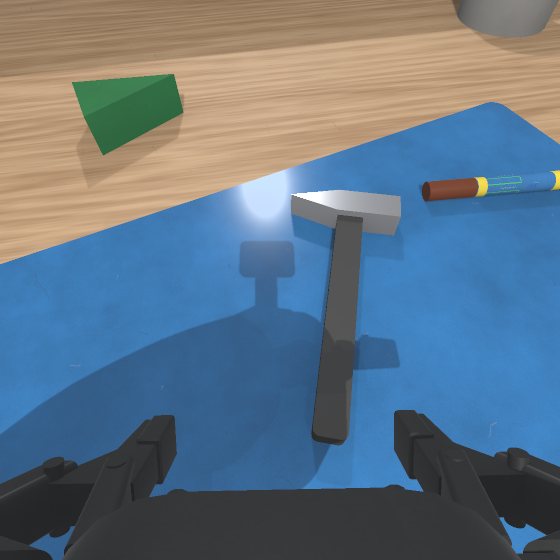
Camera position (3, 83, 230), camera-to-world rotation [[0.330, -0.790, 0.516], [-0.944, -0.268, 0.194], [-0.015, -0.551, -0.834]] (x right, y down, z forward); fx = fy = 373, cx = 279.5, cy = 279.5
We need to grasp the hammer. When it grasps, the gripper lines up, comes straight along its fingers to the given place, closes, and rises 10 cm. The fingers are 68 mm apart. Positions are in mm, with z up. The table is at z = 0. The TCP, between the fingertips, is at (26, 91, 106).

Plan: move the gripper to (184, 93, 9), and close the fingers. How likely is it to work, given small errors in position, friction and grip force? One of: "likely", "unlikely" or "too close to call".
likely
